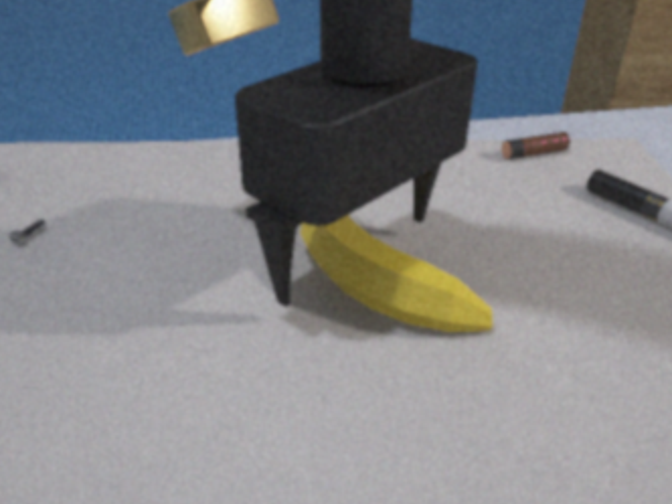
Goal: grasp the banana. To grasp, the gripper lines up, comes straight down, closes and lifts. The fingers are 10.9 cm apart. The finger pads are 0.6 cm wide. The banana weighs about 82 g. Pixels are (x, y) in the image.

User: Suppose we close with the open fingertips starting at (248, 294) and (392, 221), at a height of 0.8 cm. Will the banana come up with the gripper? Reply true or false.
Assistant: true
